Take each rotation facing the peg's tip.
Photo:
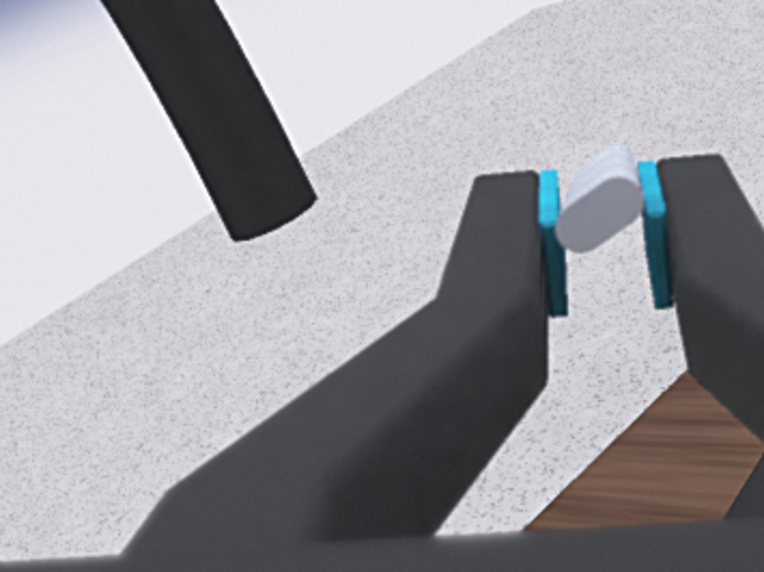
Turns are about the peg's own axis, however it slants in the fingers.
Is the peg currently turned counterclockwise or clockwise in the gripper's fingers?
Clockwise
